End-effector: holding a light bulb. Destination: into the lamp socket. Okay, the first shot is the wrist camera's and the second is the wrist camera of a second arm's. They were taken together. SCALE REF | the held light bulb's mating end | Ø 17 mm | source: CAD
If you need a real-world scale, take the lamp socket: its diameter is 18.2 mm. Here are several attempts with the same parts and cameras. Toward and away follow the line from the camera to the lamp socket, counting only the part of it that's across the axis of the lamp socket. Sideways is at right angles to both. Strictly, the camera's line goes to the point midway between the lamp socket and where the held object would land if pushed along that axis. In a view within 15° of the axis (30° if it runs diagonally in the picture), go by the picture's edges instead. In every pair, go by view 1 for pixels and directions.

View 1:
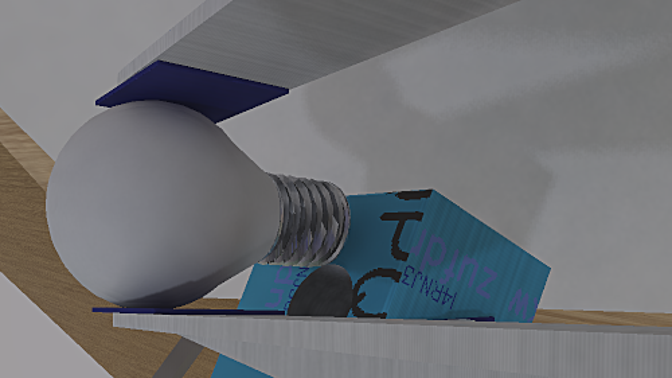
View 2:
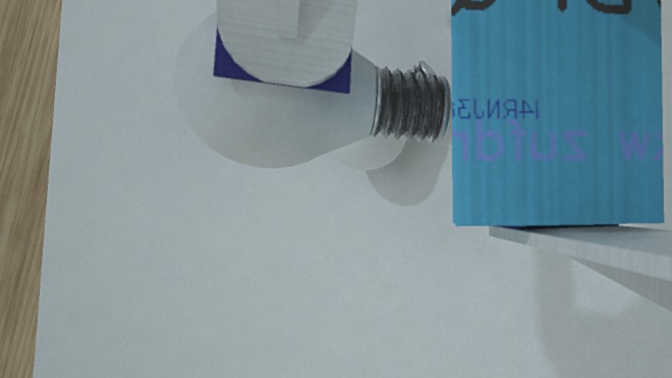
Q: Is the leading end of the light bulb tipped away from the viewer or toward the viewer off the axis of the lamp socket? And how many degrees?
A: Away, 9 degrees

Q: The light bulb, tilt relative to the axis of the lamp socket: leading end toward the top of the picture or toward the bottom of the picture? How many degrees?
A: Up, 18 degrees

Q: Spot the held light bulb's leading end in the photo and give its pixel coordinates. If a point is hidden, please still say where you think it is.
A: (322, 224)

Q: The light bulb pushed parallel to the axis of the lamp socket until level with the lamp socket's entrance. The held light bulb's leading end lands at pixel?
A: (338, 234)

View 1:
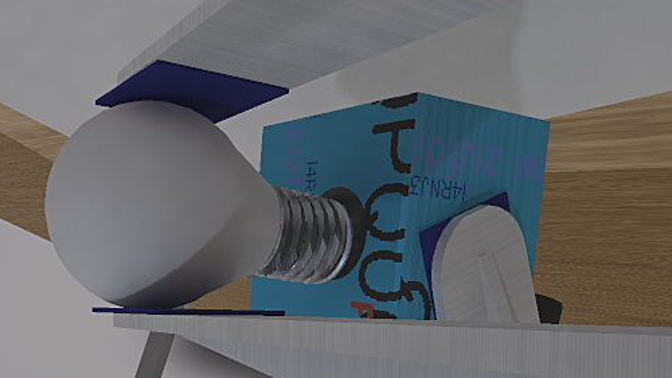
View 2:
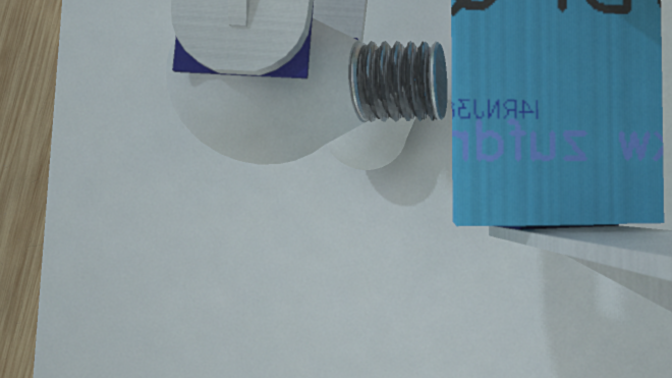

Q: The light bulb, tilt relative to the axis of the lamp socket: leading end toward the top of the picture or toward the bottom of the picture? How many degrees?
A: Down, 5 degrees

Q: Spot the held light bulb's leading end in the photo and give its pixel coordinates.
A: (324, 242)

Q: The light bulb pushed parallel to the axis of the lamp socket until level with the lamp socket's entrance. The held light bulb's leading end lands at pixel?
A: (337, 243)

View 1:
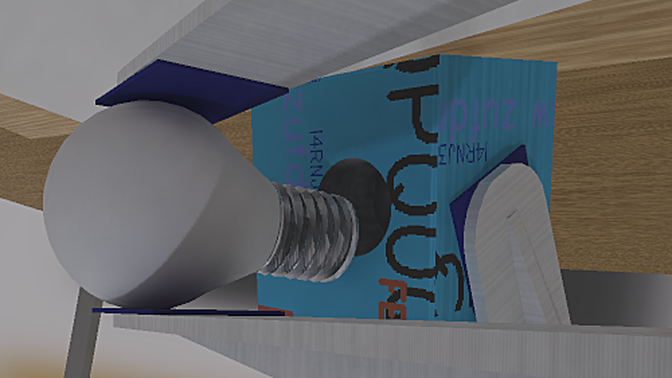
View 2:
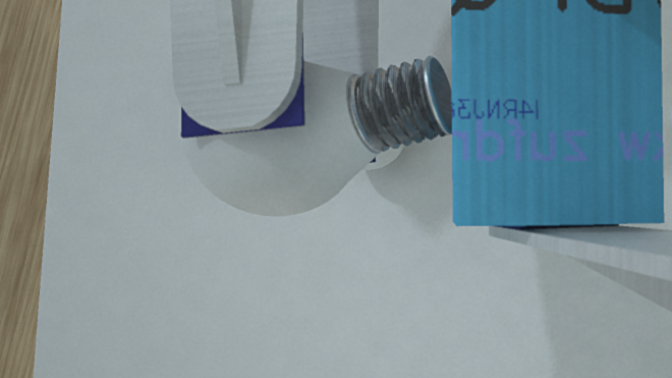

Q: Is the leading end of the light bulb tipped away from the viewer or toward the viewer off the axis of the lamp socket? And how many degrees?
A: Toward, 10 degrees

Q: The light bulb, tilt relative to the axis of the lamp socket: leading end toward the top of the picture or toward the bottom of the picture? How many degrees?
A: Down, 15 degrees

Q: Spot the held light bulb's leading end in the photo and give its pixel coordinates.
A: (332, 239)

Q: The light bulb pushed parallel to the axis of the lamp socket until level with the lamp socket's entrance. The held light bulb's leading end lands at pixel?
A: (341, 238)

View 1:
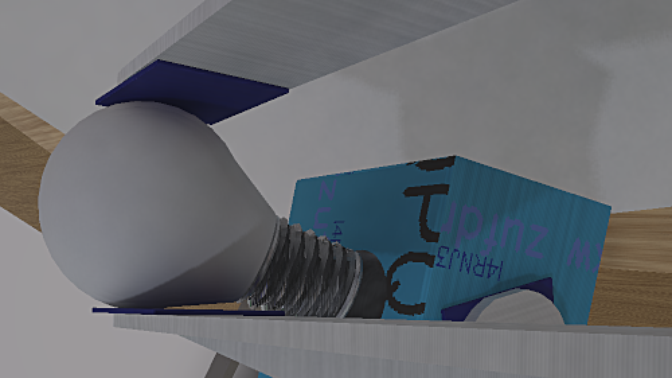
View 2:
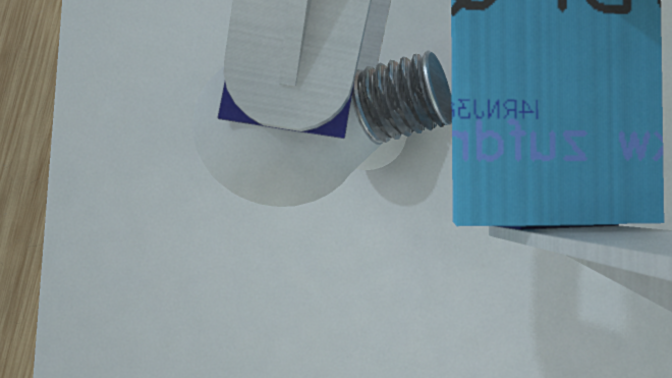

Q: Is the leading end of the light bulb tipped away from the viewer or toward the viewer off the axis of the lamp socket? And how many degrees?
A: Toward, 14 degrees

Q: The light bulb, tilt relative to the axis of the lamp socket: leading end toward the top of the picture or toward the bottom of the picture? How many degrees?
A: Down, 12 degrees

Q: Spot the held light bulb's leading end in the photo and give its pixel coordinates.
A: (338, 295)

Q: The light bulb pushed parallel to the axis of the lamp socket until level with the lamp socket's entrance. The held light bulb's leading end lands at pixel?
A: (353, 298)
